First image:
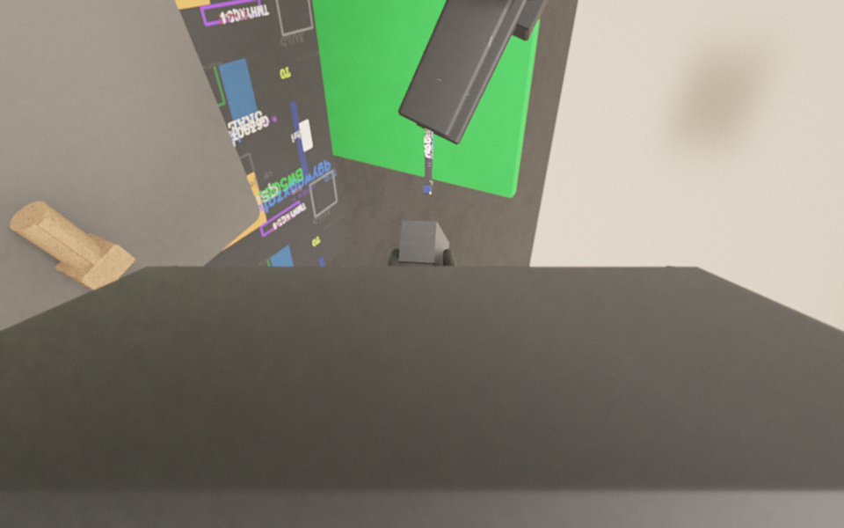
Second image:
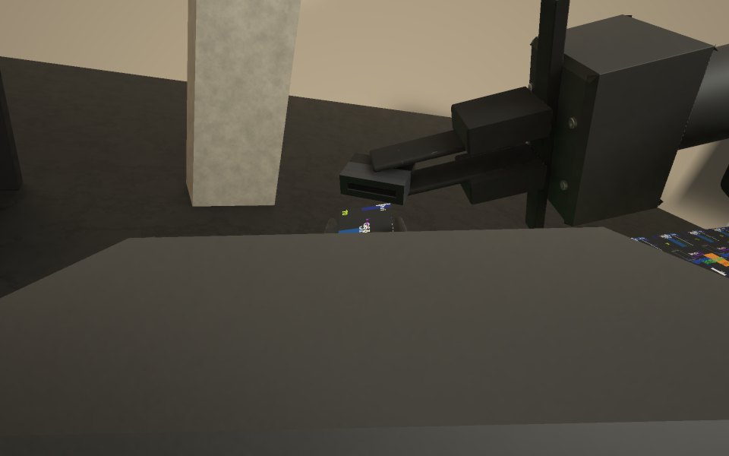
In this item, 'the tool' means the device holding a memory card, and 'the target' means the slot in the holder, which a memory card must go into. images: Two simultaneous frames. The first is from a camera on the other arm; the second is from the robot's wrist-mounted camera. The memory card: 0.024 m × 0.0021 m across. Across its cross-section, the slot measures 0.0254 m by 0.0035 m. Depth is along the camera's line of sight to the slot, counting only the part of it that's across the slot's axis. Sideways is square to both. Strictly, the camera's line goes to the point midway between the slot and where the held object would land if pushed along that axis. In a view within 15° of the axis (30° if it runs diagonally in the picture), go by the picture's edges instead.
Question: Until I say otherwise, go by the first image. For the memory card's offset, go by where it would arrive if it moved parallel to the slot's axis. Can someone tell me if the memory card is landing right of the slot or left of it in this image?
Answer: It's landing left of it.

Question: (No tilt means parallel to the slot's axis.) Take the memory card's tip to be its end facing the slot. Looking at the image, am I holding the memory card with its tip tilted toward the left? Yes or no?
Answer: No

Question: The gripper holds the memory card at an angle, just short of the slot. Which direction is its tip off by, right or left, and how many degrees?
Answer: Right, 3.6 degrees

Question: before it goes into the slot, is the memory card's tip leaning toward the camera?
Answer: no

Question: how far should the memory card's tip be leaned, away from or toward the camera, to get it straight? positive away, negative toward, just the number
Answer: -19.4°

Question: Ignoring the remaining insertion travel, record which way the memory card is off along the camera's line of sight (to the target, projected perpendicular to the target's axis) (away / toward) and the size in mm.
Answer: Toward, 2 mm

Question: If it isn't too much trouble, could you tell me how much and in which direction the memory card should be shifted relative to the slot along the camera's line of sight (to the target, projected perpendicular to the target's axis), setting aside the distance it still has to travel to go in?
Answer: 2 mm away from the camera
